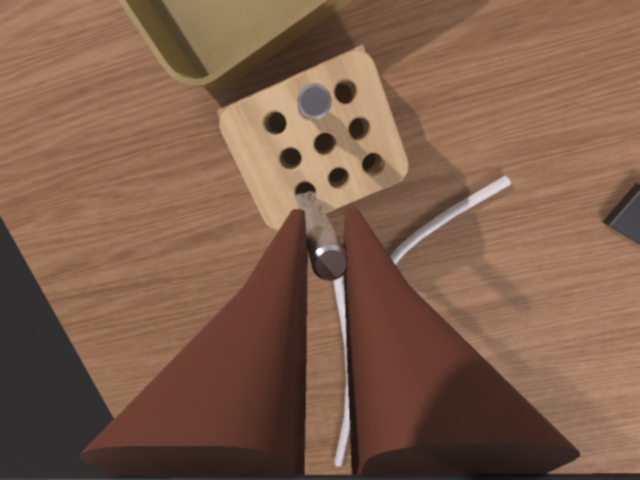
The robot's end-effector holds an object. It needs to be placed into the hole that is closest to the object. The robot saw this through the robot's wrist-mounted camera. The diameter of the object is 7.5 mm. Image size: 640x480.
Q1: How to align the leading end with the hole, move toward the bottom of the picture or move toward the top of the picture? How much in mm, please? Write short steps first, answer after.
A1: Leading end at (305, 197), hole at (305, 192)
Gap along the axis ≈ 2.2 mm
Pushed straight in, it lands at (305, 196)
Its miss has a component of 3.8 px toward the bottom of the picture
Scale that way ≈ 2.7 px/mm
Offset = 3.8 / 2.7 = 1.4 mm
Final answer: 1.4 mm up
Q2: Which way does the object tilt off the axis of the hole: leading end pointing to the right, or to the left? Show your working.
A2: Leading end at (305, 197)
50 mm back along its center line: (320, 237)
If it were straight, that would be at (307, 238)
The difference has a component of 13.5 px to the right
At about 4.17 px/mm, that's 13.5 / 4.17 = 3.2 mm
Its back end leans asin(3.2 / 50) = 4° that way, so its leading end points to the left
Final answer: left
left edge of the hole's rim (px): (294, 192)
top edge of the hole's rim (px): (305, 182)
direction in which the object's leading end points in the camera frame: [-0.11, -0.29, 0.95]
